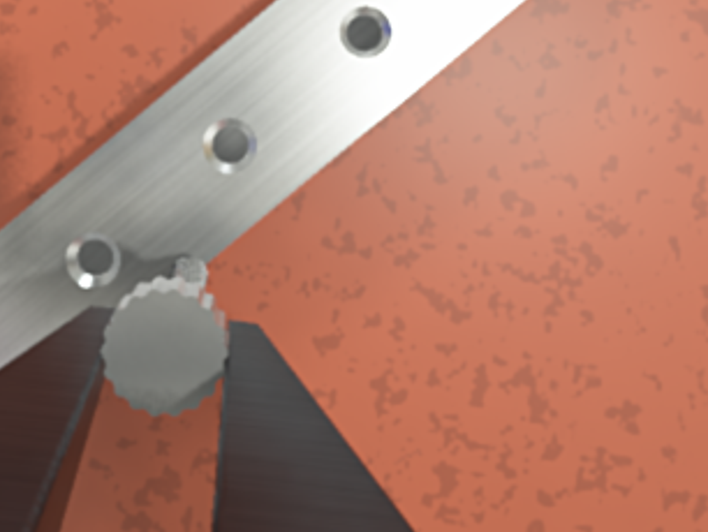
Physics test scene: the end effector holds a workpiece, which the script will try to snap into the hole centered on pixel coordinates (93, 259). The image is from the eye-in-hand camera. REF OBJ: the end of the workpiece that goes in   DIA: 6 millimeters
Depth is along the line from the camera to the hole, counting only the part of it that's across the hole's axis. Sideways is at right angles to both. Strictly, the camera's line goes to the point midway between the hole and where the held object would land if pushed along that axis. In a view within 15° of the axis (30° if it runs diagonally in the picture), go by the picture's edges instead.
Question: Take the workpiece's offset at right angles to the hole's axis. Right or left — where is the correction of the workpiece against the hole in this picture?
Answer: Left
